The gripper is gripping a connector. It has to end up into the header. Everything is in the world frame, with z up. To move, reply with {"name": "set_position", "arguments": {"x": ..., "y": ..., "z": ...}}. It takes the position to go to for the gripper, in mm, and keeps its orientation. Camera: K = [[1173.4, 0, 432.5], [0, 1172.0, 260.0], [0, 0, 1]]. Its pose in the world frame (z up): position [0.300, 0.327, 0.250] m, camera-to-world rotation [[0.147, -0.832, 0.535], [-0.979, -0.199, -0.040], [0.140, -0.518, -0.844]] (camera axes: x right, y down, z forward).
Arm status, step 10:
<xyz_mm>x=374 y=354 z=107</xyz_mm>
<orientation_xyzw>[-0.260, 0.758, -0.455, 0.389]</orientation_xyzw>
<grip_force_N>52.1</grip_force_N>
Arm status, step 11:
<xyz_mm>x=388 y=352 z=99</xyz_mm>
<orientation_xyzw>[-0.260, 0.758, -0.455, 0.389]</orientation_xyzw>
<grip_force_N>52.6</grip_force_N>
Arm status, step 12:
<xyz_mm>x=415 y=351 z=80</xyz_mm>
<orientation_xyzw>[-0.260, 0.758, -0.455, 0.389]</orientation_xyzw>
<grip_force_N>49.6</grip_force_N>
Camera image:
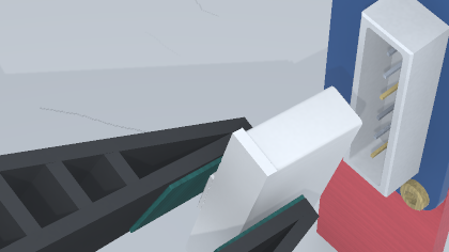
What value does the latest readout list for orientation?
[-0.260, 0.758, -0.455, 0.389]
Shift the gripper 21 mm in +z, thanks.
{"name": "set_position", "arguments": {"x": 415, "y": 351, "z": 101}}
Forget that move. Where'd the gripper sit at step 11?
x=388 y=352 z=99
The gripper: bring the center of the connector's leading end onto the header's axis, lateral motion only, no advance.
{"name": "set_position", "arguments": {"x": 415, "y": 351, "z": 82}}
